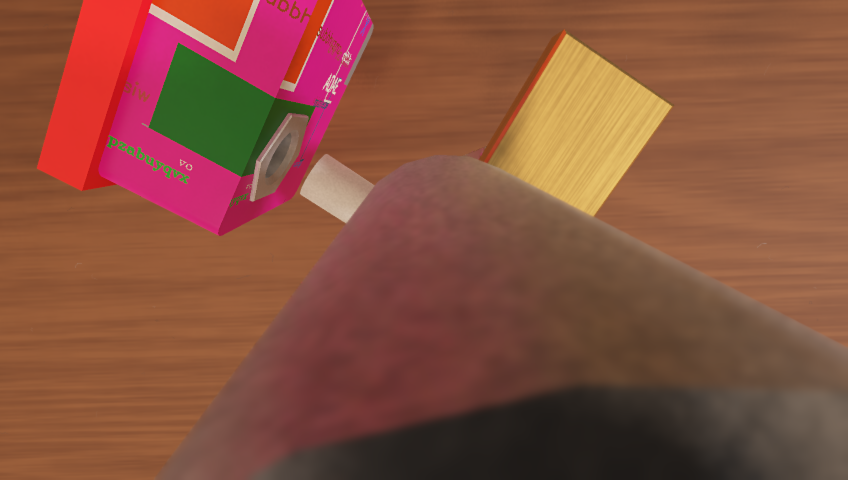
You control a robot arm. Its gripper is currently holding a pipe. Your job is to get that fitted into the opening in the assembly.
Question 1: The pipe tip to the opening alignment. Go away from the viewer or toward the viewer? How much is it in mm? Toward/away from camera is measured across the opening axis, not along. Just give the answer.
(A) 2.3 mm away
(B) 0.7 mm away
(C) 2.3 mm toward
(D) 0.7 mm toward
C
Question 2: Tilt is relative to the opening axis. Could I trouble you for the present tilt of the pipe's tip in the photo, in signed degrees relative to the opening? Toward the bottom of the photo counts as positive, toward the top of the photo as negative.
-4°
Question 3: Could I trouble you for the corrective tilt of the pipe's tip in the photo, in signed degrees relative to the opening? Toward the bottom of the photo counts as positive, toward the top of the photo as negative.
+4°
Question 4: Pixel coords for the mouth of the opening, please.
[282, 158]
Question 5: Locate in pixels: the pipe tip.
[314, 174]
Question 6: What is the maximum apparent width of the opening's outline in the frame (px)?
52 px
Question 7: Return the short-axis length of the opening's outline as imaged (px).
15 px
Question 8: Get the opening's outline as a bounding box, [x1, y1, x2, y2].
[268, 134, 296, 180]
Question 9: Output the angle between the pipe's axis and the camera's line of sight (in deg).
81 degrees
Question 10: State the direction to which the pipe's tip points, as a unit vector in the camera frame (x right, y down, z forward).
[-0.83, -0.54, -0.16]
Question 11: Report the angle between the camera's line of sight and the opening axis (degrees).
75 degrees
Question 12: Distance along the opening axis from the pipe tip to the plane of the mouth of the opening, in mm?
10.9 mm
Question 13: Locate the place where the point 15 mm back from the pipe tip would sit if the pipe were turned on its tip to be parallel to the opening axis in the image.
[353, 195]
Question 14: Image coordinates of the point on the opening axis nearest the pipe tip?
[312, 174]
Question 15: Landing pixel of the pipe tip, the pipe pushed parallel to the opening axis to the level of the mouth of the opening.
[284, 158]
